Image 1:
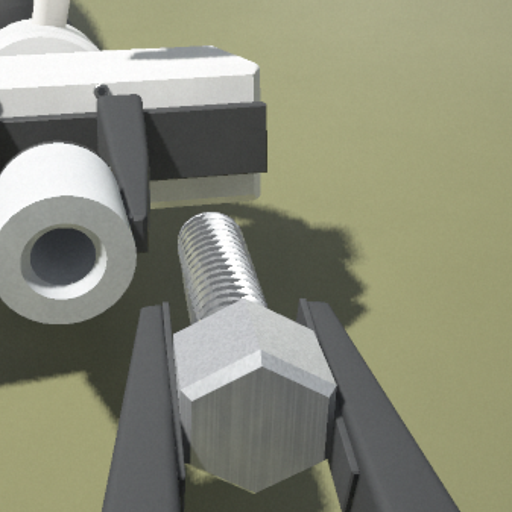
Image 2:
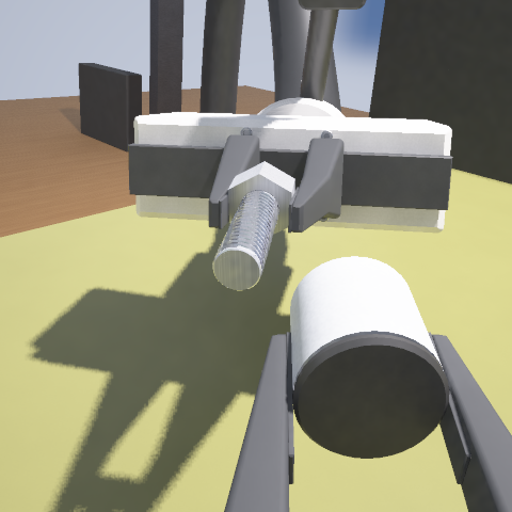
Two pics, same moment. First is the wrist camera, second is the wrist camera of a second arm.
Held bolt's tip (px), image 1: (209, 240)
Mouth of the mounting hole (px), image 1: (63, 262)
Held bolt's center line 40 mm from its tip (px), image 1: (249, 393)
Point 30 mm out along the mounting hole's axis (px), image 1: (76, 368)
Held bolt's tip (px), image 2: (236, 270)
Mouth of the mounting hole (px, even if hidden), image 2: (351, 310)
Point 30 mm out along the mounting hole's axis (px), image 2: (337, 246)
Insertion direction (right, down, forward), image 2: [0.00, 0.38, -0.93]
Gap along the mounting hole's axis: 7.0 mm
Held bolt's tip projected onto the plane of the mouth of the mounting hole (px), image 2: (234, 287)
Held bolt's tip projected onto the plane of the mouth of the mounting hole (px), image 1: (200, 221)

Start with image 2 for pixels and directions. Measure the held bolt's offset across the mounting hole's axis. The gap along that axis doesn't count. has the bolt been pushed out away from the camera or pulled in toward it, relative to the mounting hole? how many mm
pulled in toward the camera, 7.3 mm

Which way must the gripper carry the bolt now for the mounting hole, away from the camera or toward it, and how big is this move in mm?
Away from the camera, 7.3 mm.

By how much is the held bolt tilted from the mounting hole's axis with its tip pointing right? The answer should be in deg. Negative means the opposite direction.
-7
